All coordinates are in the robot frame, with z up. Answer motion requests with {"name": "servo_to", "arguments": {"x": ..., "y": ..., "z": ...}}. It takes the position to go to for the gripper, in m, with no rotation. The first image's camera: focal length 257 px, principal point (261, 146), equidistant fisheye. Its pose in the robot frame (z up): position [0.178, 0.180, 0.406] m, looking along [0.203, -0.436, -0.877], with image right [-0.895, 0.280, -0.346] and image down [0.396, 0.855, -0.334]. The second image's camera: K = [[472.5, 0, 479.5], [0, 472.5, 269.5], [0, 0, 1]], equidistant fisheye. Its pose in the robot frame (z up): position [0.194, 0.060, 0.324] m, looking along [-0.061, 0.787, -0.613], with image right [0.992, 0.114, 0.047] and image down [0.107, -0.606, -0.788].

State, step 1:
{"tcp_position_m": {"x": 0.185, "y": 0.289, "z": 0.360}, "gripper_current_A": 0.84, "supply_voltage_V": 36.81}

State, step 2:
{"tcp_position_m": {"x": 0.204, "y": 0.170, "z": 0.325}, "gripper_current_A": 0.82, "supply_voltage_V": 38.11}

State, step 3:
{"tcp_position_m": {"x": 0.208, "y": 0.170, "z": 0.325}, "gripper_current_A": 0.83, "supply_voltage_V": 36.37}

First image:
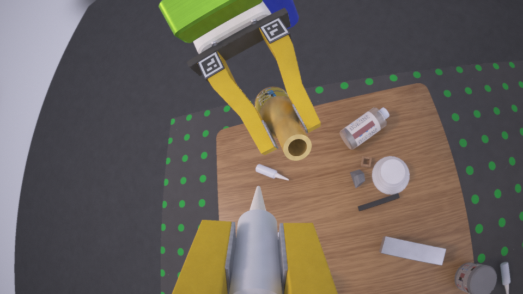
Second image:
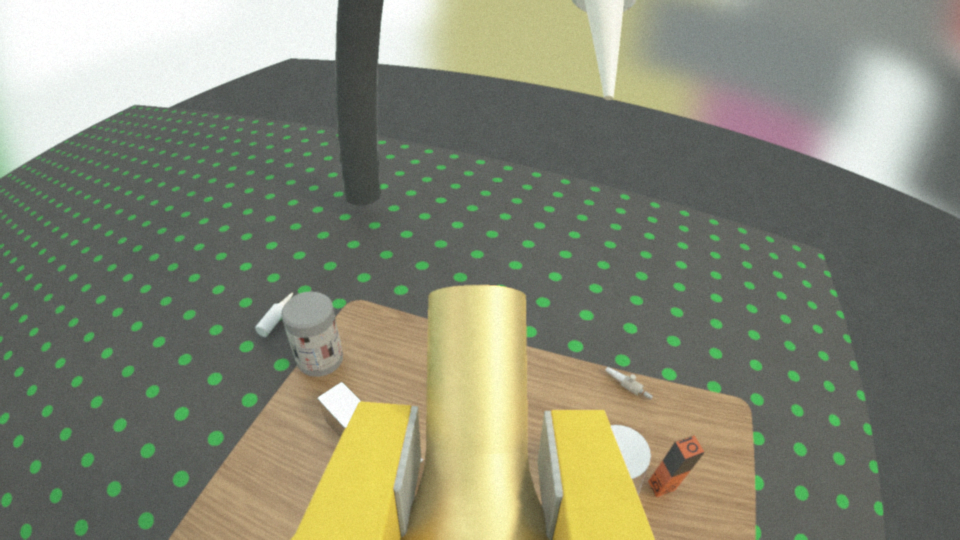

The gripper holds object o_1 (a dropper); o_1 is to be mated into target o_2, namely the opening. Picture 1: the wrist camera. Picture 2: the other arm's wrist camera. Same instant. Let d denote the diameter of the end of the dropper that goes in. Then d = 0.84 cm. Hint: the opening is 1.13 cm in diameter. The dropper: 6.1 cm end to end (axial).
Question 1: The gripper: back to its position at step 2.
{"name": "servo_to", "arguments": {"x": 0.204, "y": 0.170, "z": 0.325}}
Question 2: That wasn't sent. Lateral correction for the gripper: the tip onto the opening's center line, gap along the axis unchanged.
{"name": "servo_to", "arguments": {"x": 0.184, "y": 0.174, "z": 0.314}}
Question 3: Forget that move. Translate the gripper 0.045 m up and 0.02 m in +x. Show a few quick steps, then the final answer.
Now at {"x": 0.208, "y": 0.170, "z": 0.325}
Move by {"x": 0.020, "y": 0.000, "z": 0.045}
x: 0.208 + 0.020 = 0.228
y: 0.170 + 0.000 = 0.170
z: 0.325 + 0.045 = 0.370
Final answer: {"name": "servo_to", "arguments": {"x": 0.228, "y": 0.170, "z": 0.370}}
